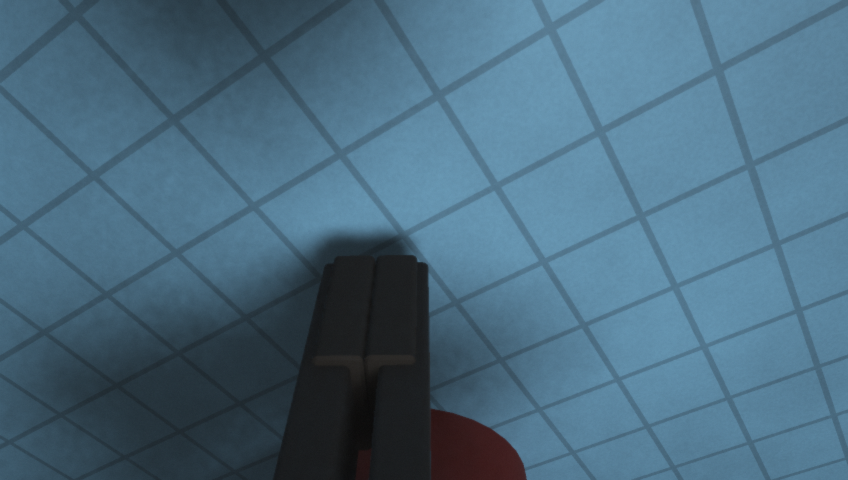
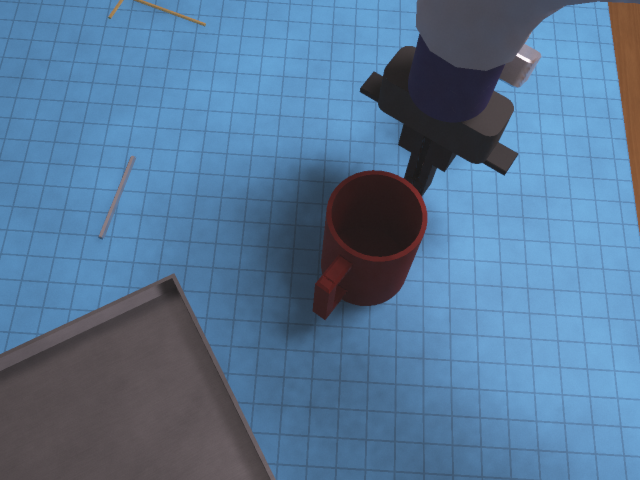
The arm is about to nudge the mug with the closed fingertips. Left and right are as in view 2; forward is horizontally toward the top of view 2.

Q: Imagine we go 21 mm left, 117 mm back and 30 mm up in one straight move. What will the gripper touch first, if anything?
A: The mug
